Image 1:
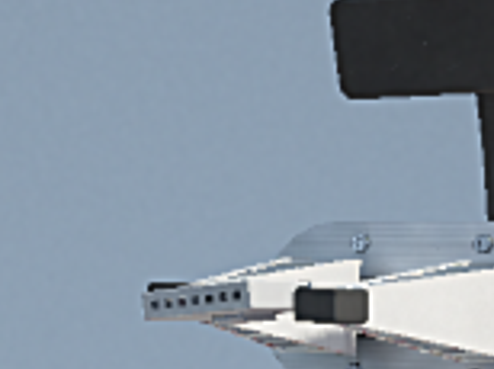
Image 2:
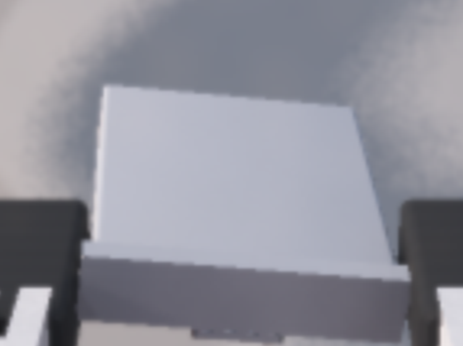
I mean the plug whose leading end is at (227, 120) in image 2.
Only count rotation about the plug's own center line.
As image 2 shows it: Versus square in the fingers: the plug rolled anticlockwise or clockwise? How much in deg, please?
Clockwise, 8°
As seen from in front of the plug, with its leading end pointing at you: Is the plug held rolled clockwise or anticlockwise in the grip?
Anticlockwise
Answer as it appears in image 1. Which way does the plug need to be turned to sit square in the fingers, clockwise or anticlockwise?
Clockwise
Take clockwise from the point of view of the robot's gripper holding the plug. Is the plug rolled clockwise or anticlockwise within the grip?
Clockwise
